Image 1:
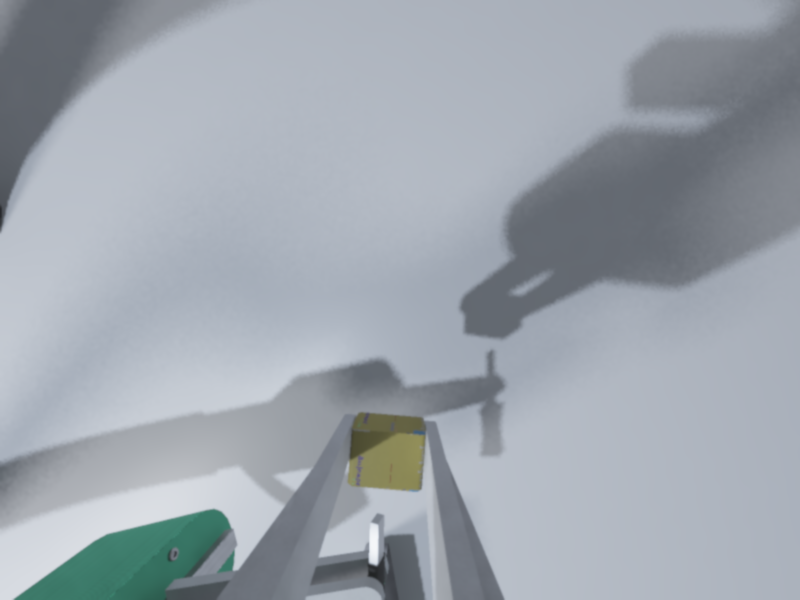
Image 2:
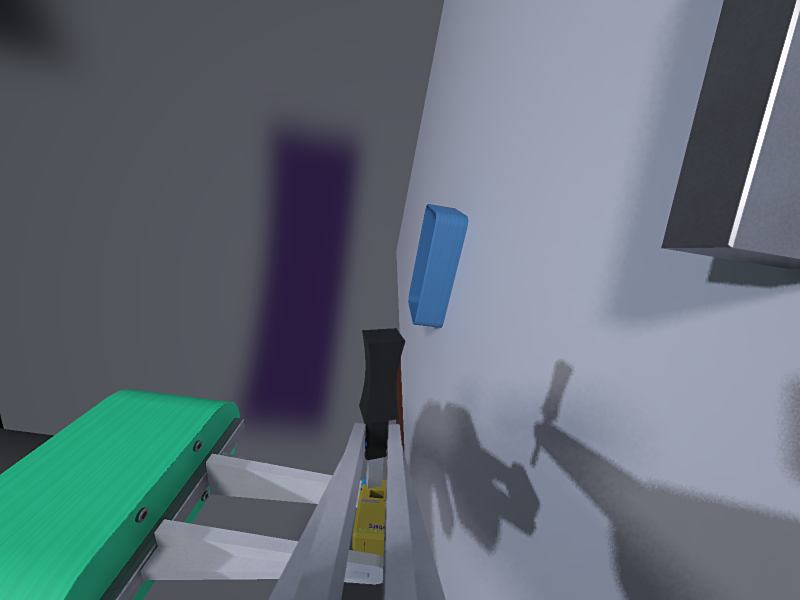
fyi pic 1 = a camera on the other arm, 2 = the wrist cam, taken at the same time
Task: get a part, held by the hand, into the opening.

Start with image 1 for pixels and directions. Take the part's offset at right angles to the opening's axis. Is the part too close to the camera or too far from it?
Too close

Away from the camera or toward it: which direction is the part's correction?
Away from the camera.

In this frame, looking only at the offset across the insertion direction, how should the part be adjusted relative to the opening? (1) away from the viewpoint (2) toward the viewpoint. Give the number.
1

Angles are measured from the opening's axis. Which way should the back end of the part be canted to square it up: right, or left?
It should be canted left.

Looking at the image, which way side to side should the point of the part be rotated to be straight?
Right

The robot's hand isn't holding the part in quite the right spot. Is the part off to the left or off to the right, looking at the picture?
It's off to the left.
